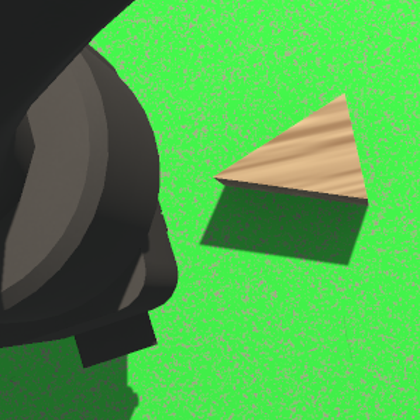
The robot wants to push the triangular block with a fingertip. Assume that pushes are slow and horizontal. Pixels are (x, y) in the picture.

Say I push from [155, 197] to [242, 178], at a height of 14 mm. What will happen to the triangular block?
It slides along with almost no turn.

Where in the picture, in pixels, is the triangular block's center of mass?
[310, 161]

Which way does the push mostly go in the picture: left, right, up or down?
right
